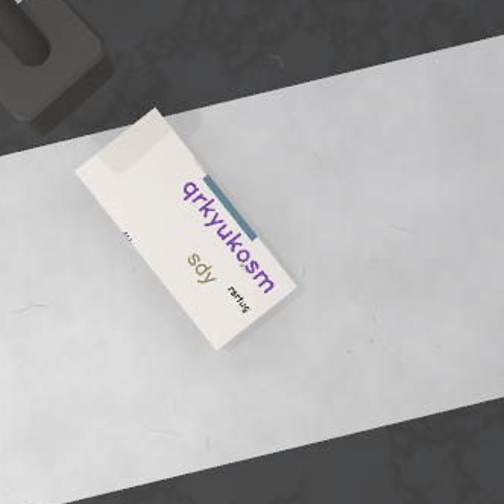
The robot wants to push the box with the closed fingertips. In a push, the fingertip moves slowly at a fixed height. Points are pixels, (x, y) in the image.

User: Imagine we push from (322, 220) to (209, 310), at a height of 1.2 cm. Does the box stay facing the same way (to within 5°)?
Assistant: No
